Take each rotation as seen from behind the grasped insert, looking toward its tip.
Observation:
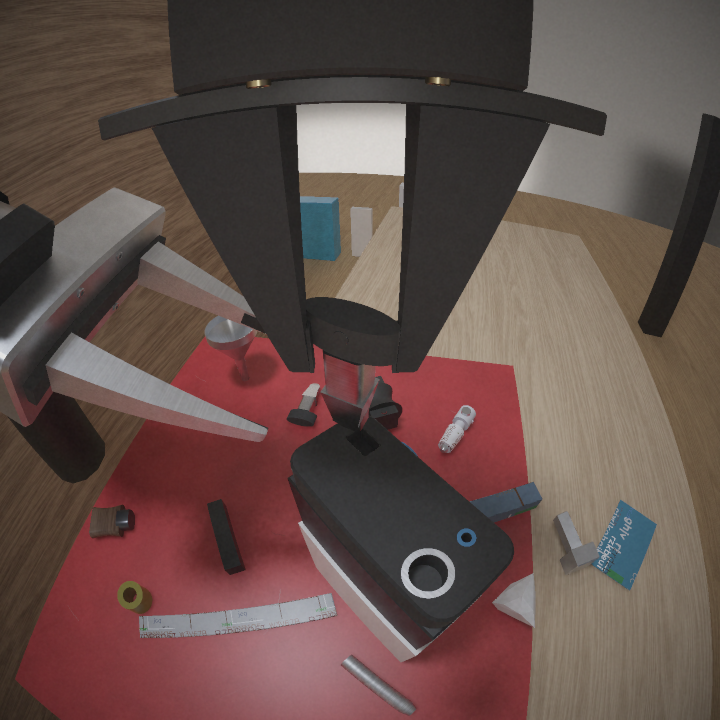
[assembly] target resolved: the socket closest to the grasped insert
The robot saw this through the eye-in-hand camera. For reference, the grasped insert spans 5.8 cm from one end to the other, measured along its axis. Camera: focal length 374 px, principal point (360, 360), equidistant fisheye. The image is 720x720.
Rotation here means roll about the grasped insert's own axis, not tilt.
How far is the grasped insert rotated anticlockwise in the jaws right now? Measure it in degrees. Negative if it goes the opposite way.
-25
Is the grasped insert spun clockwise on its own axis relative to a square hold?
yes
